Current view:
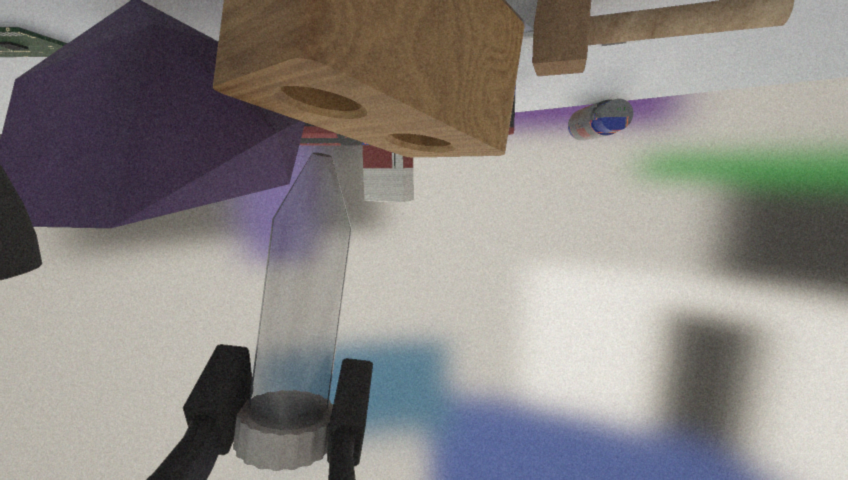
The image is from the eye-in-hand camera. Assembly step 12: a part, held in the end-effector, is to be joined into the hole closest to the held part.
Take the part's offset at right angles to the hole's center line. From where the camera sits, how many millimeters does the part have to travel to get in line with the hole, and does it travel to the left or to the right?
1.5 mm, to the left

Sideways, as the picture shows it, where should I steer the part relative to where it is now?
Further left

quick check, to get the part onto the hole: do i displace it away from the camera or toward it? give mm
away from the camera, 2.2 mm

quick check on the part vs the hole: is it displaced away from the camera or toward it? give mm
toward the camera, 2.2 mm

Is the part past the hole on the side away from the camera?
No
